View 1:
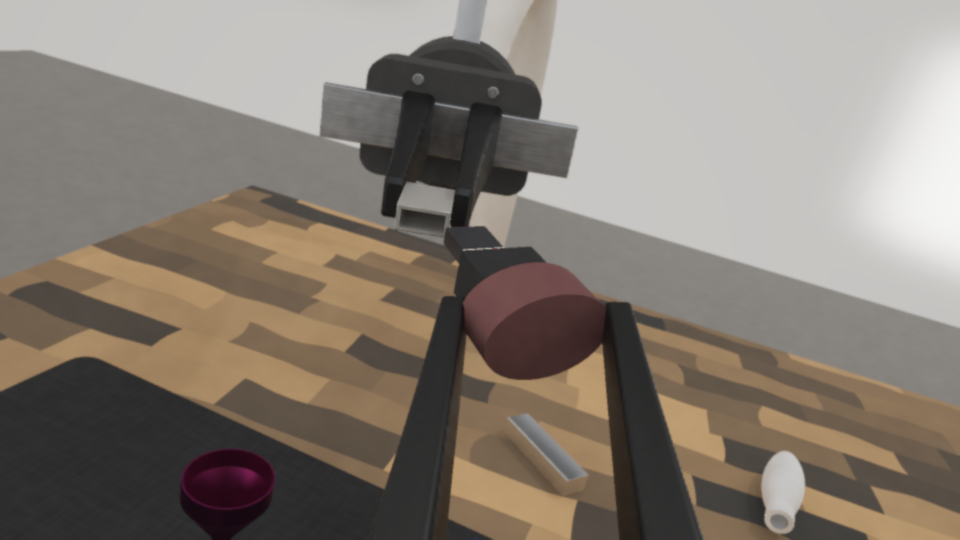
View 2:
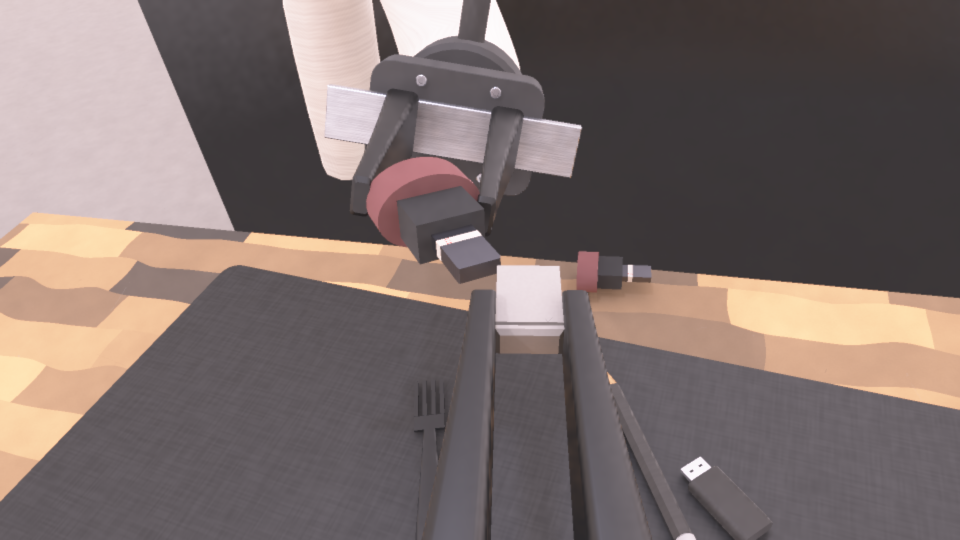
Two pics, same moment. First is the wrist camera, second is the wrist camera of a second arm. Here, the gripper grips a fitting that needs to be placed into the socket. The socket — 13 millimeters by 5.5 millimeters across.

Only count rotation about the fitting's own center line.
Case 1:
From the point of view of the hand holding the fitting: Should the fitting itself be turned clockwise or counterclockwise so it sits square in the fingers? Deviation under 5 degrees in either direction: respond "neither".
Counterclockwise
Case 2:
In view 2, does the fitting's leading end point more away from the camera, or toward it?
Toward
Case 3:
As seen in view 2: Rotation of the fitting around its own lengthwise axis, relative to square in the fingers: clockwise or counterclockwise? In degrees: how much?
12 degrees counterclockwise
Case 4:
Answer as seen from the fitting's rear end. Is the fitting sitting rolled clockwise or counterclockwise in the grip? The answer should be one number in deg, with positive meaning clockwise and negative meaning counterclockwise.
12
